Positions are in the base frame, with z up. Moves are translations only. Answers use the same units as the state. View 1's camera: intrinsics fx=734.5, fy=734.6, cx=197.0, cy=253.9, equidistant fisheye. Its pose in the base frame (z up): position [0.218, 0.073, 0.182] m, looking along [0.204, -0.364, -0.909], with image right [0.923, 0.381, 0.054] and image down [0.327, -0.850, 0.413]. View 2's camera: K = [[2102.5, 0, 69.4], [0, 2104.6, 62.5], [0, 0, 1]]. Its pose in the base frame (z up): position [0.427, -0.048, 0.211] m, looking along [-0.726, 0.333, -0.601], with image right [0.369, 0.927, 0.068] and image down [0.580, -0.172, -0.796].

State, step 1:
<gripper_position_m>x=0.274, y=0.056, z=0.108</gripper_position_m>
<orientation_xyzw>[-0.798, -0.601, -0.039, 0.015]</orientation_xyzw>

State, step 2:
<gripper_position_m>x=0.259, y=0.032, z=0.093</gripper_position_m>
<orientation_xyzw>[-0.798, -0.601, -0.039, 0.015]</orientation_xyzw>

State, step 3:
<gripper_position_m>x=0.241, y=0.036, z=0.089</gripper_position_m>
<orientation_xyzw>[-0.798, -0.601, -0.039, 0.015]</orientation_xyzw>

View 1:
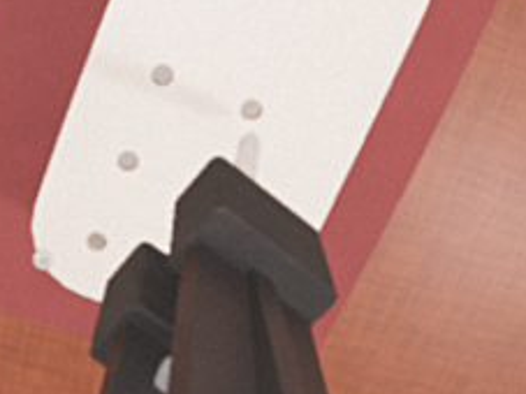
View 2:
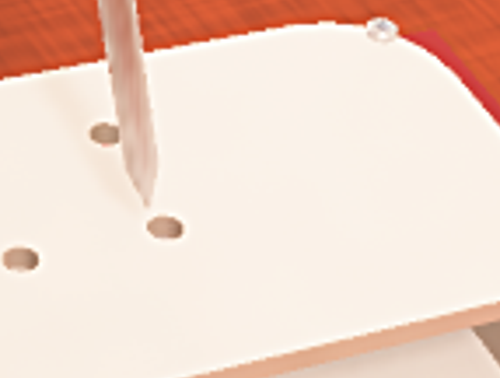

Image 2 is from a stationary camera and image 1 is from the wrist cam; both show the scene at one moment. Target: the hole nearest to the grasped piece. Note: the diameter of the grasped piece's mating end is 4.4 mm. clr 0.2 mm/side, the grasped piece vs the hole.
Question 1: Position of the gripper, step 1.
x=0.274, y=0.056, z=0.108
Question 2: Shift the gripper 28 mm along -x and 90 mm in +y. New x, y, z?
x=0.213, y=0.126, z=0.089
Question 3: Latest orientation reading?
[-0.798, -0.601, -0.039, 0.015]
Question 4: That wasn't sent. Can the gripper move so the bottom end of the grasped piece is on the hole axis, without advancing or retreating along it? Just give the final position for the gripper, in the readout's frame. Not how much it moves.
x=0.240, y=0.039, z=0.089
